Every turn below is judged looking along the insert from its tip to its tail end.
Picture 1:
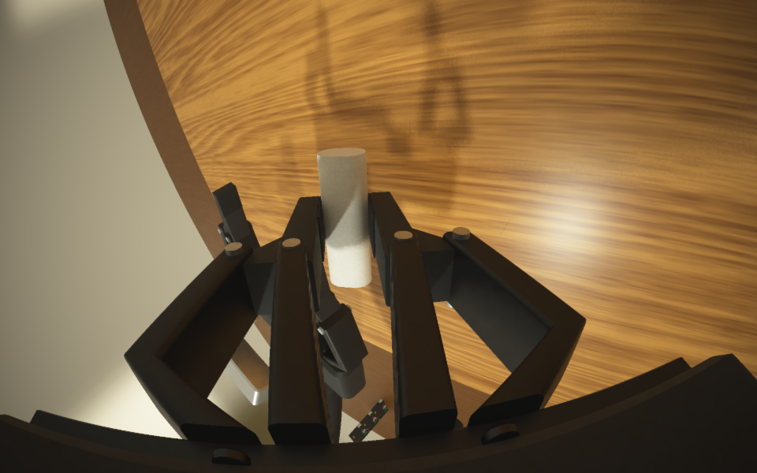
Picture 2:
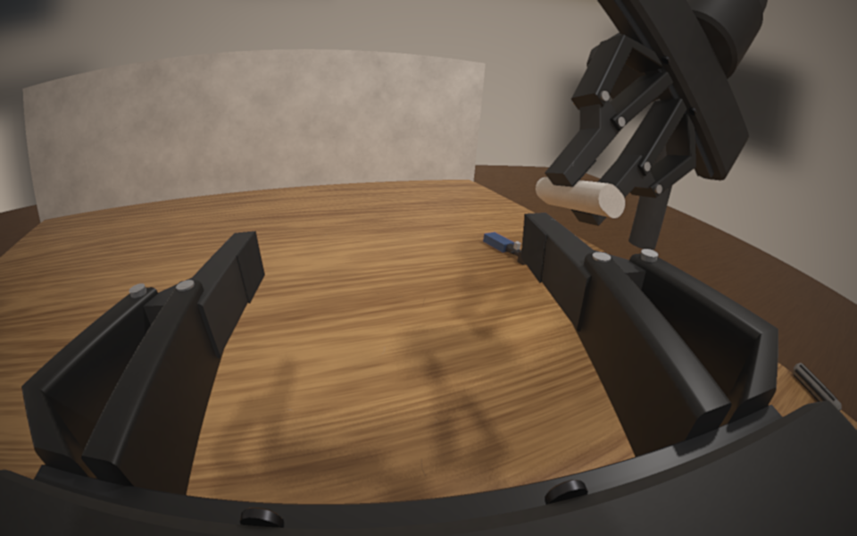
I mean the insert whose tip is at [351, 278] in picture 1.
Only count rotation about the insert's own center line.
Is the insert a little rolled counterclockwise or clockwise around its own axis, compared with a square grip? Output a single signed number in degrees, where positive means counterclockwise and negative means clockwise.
13
